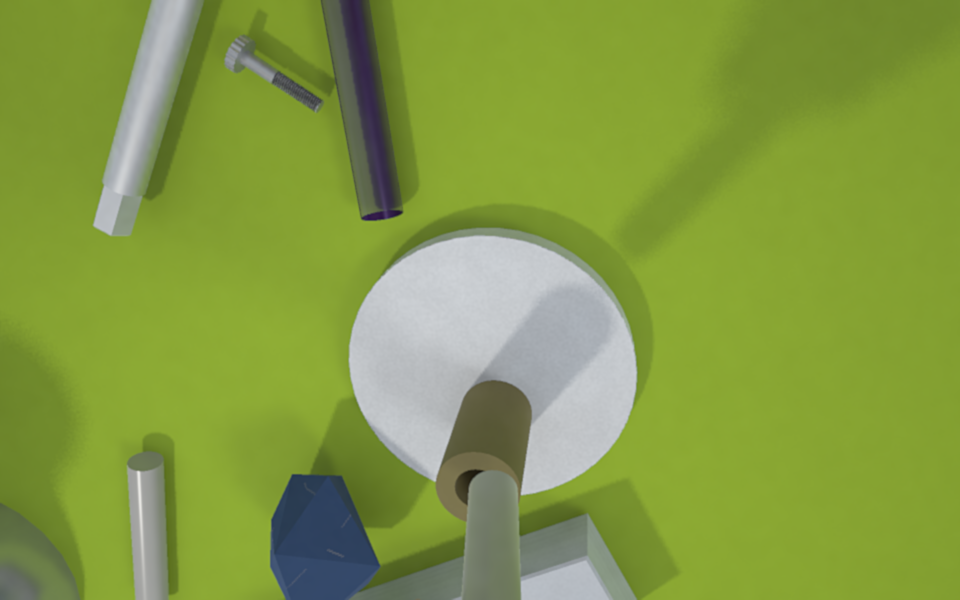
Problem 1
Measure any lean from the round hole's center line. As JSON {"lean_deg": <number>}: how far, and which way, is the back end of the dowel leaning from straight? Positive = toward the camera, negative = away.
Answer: {"lean_deg": 2}
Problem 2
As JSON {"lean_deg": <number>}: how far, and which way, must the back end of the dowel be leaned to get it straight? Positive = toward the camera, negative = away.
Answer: {"lean_deg": -2}
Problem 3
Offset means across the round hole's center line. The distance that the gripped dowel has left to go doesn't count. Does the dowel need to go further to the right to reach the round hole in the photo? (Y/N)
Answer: N
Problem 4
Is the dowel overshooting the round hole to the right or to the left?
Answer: right
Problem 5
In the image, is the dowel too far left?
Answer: No
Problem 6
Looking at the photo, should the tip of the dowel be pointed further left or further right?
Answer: It should be pointed further right.
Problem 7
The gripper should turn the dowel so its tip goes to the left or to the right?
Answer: So the tip goes to the right.
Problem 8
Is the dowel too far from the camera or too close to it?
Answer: Too close to the camera, by 5.4 mm.
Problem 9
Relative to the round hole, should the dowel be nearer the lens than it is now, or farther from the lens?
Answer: Farther
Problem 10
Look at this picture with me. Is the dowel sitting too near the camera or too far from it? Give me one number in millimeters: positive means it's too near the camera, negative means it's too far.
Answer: +5.4 mm
